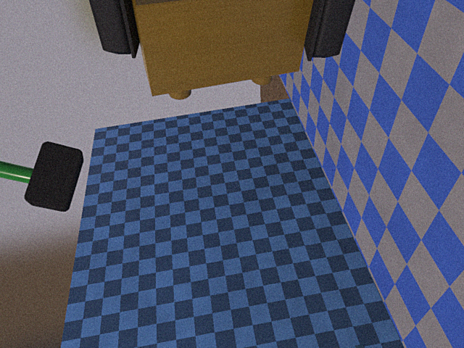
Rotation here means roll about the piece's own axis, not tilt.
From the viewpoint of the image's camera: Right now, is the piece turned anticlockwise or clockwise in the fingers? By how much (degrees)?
16.4° anticlockwise
